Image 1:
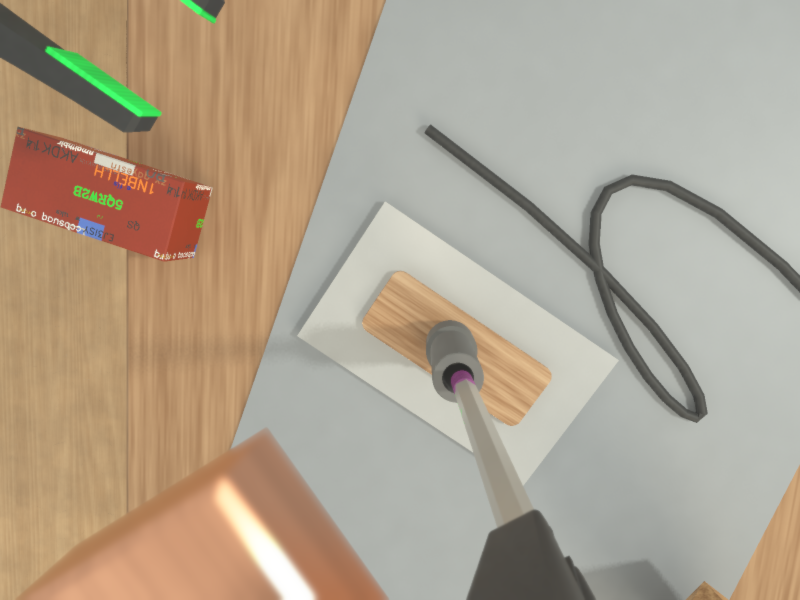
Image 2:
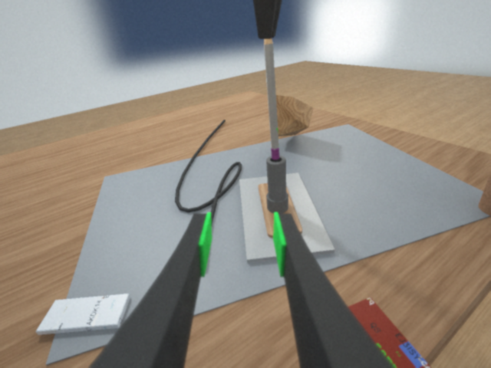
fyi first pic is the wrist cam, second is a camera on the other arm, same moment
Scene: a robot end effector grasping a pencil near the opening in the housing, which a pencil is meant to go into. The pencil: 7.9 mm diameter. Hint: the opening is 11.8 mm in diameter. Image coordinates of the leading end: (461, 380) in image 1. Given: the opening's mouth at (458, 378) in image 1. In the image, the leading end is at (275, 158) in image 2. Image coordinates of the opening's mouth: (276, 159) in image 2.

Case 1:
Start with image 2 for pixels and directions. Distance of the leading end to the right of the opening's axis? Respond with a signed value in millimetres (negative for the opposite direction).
-0.3
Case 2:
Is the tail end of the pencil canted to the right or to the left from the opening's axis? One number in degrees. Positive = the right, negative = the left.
-1
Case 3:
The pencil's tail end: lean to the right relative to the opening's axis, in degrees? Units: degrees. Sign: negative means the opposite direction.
-1
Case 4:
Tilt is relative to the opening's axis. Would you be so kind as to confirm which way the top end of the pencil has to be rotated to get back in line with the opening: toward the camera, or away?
Toward
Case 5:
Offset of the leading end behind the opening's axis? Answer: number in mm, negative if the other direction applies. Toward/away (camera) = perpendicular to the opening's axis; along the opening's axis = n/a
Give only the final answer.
1.3
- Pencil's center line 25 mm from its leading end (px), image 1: (470, 402)
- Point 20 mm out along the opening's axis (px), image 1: (462, 395)
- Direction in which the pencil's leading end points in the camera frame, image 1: [0.00, -0.14, 0.99]
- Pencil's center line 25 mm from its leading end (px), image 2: (274, 134)
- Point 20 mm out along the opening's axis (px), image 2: (275, 140)
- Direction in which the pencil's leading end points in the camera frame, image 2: [0.12, 0.87, 0.48]
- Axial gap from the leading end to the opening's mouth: 0.3 mm
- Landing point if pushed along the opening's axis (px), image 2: (275, 158)
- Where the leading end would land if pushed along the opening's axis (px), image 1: (461, 380)
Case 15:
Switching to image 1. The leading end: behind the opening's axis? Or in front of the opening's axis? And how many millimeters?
0.9 mm behind
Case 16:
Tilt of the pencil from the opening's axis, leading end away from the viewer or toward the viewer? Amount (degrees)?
1° toward
